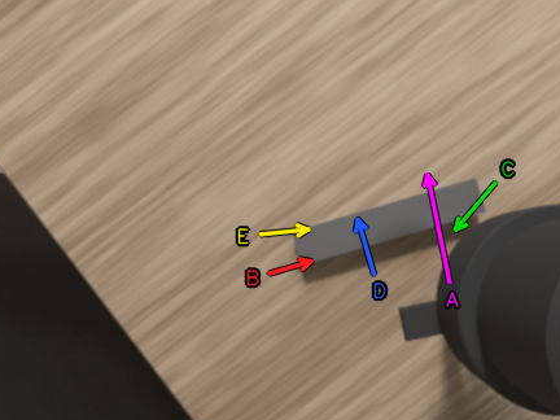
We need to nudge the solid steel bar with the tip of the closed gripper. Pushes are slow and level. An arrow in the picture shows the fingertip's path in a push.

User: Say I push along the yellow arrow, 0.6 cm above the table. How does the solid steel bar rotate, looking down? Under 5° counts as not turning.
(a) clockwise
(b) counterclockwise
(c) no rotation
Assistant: c
